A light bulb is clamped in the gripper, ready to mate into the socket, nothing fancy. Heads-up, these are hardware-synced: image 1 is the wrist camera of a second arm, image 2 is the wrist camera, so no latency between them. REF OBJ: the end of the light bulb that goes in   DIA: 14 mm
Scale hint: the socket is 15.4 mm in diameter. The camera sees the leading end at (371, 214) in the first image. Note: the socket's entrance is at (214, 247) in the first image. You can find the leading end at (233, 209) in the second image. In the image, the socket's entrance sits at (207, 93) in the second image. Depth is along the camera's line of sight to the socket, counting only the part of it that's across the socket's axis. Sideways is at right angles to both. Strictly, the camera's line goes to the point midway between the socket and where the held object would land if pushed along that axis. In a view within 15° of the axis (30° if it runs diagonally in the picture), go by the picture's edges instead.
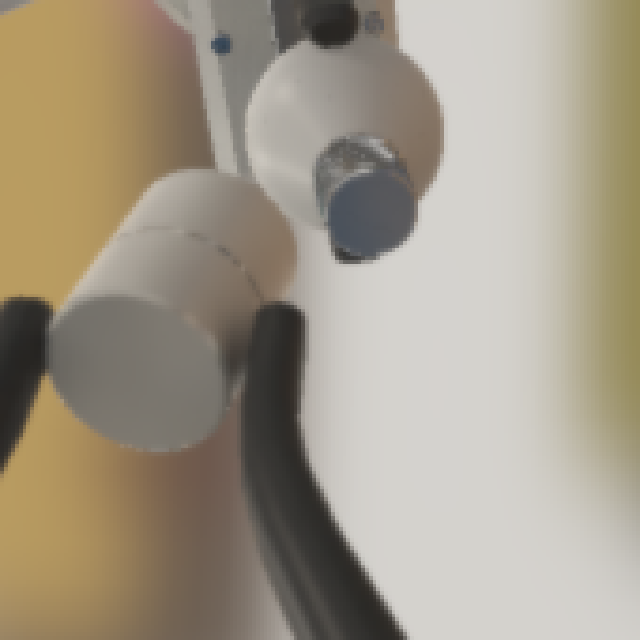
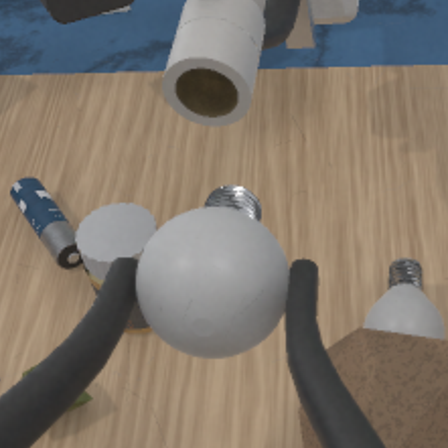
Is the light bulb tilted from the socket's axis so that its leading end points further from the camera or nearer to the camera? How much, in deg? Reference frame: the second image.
further, 20 degrees

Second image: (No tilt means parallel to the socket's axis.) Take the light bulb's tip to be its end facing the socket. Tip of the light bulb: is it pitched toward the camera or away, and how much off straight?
Away, 20°

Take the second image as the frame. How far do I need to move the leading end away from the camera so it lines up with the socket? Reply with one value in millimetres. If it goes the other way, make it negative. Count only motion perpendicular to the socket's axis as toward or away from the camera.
-11

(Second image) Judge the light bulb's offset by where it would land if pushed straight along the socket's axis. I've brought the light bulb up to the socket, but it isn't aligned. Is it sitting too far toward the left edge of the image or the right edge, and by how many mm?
The right edge, 12 mm

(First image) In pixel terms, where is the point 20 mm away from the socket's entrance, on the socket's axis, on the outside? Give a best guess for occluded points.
(258, 176)

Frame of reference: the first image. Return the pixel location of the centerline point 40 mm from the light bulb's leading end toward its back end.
(340, 117)

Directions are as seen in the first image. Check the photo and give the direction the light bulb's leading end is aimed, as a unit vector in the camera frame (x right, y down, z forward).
[0.17, 0.48, -0.86]

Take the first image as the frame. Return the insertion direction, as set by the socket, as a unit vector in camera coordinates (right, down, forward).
[-0.17, 0.55, -0.82]

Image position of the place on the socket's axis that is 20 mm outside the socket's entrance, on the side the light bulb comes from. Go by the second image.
(193, 151)

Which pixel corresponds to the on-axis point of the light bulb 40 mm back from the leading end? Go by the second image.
(209, 304)

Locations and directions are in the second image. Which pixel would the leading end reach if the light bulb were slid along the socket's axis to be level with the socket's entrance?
(247, 136)

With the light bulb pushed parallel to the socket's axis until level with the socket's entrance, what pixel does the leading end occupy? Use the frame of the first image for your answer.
(329, 306)
